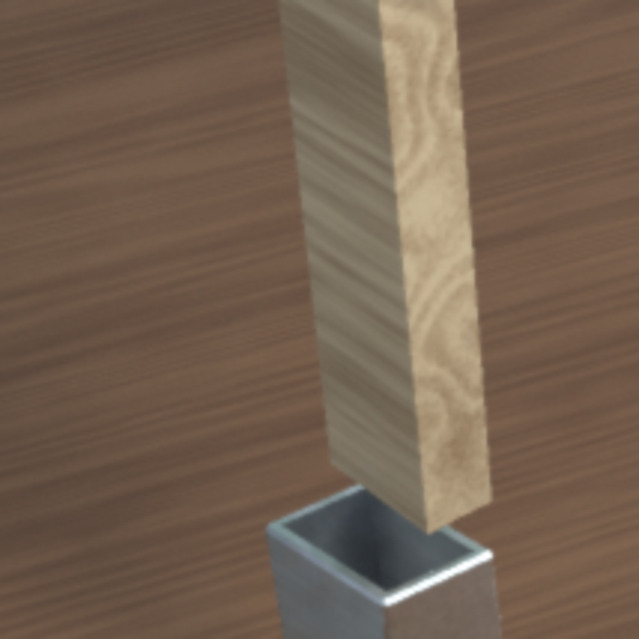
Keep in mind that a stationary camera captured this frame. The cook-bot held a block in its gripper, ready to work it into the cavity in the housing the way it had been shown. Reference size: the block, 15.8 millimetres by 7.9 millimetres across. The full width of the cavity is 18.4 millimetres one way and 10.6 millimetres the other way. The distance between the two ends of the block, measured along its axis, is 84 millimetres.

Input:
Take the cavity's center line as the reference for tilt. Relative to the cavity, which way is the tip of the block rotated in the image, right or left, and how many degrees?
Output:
Left, 2 degrees
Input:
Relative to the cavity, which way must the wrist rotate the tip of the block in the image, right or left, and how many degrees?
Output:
Right, 2 degrees
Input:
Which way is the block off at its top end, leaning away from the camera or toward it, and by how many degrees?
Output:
Toward the camera, 7°
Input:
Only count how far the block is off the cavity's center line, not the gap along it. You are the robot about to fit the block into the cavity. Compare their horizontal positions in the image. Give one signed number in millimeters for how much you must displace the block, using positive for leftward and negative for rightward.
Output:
+4.0 mm
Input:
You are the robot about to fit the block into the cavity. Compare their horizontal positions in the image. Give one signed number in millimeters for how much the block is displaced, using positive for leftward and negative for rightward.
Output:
-4.0 mm
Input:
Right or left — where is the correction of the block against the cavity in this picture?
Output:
Left
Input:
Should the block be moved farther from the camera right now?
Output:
No
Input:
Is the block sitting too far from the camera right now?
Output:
Yes
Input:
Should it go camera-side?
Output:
Yes.
